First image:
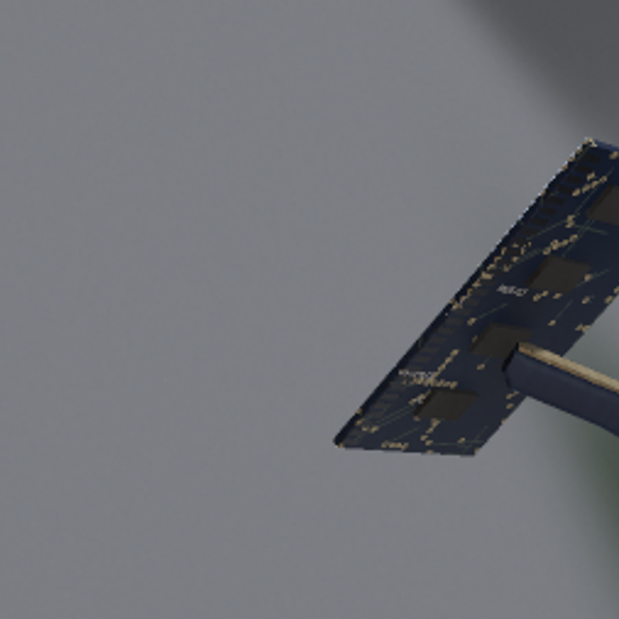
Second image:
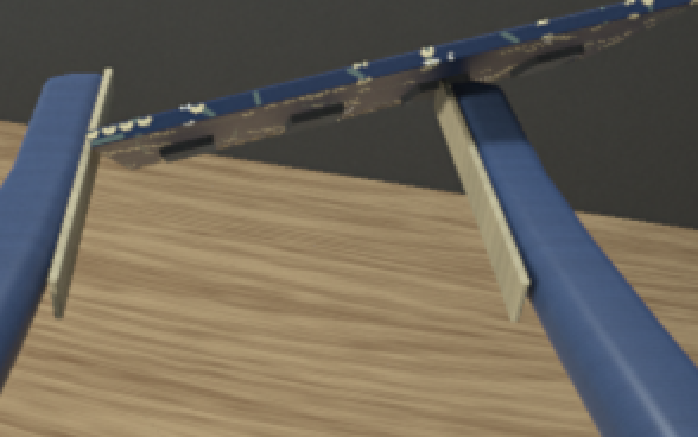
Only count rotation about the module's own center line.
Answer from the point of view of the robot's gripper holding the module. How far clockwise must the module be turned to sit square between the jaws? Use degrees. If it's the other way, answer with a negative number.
14.7

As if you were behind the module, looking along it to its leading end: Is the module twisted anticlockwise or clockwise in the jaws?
Anticlockwise

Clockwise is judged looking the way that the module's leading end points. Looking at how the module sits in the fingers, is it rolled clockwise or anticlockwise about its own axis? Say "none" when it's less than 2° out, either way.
Anticlockwise
